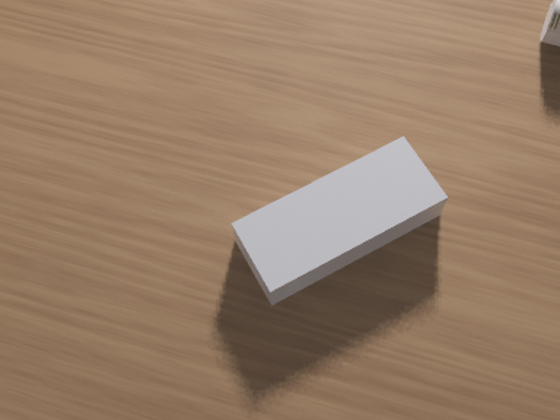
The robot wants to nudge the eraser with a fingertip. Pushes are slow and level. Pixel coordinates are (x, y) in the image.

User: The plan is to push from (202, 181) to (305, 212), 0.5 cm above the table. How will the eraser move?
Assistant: It slides, and turns counterclockwise by about 25° (seen from above).
